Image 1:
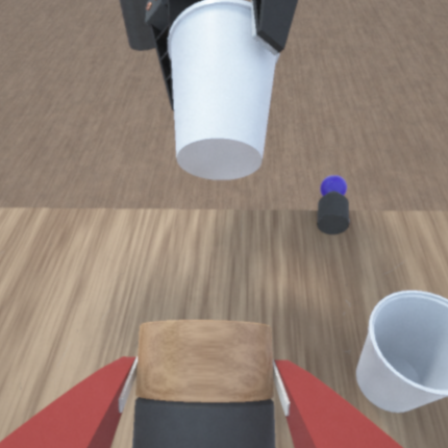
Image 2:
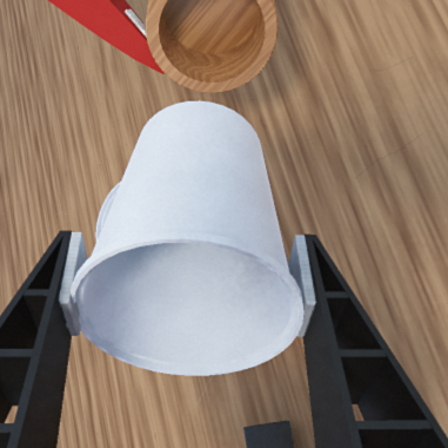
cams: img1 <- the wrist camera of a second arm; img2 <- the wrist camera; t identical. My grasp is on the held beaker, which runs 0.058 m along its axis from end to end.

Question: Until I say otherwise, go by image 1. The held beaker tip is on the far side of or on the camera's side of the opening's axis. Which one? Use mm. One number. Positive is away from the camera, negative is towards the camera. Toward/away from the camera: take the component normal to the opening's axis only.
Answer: -2.1
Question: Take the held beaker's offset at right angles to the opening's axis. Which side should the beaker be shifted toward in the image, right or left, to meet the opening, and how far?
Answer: Left, 5.0 mm
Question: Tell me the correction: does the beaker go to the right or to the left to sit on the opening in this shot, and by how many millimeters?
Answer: To the left, 5.0 millimeters
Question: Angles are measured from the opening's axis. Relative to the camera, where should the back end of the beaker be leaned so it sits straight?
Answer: Away from the camera
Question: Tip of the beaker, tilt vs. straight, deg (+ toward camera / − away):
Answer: -2.4°
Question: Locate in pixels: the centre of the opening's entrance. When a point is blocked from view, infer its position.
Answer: (205, 326)
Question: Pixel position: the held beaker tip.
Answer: (219, 161)
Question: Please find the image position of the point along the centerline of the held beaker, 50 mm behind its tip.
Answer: (223, 62)
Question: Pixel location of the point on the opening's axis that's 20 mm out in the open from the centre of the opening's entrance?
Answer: (206, 275)
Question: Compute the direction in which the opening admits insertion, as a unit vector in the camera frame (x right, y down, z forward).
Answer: [-0.01, 0.96, -0.28]
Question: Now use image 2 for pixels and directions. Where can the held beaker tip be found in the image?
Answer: (199, 156)
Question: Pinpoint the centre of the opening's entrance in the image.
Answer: (212, 33)
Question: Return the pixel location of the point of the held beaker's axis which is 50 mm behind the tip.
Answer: (189, 291)
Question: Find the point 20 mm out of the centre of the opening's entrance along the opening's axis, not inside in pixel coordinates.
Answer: (213, 61)
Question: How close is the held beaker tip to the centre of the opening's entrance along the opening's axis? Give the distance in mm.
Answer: 69.5 mm
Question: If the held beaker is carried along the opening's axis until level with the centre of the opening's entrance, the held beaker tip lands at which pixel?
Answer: (198, 39)
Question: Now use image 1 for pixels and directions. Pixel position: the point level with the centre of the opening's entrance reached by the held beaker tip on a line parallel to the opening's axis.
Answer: (218, 326)
